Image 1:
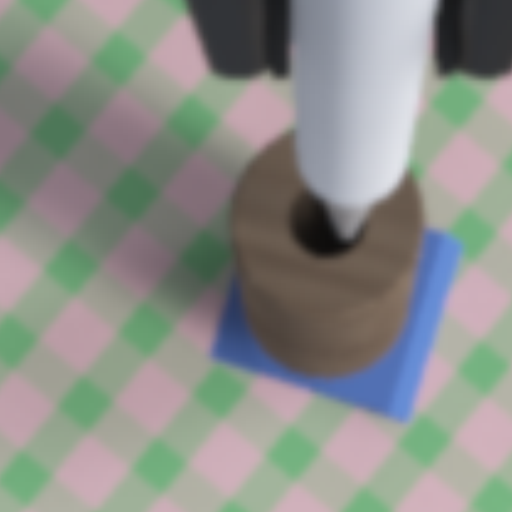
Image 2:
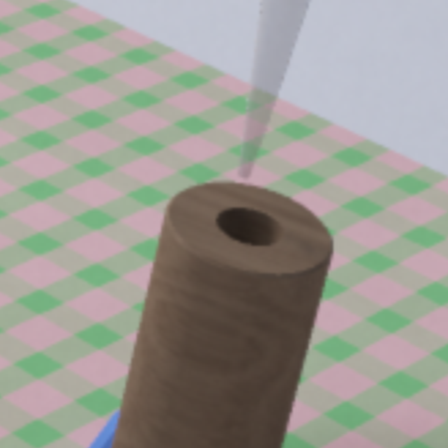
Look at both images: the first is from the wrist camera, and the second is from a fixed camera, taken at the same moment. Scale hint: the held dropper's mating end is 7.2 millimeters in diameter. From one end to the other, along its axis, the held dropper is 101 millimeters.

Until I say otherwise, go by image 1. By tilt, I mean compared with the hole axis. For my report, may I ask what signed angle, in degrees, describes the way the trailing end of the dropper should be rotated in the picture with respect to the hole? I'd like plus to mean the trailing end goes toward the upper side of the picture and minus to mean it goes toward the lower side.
+3°

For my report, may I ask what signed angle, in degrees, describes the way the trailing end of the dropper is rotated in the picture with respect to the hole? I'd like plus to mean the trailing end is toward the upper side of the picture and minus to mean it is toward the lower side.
-3°

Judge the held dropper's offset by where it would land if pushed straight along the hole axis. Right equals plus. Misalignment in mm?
1.9 mm

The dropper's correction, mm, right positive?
-1.9 mm

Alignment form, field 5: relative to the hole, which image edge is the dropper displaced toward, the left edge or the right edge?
Right edge

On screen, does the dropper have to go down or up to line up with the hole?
Up

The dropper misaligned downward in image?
Yes

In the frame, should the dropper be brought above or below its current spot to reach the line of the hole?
Above
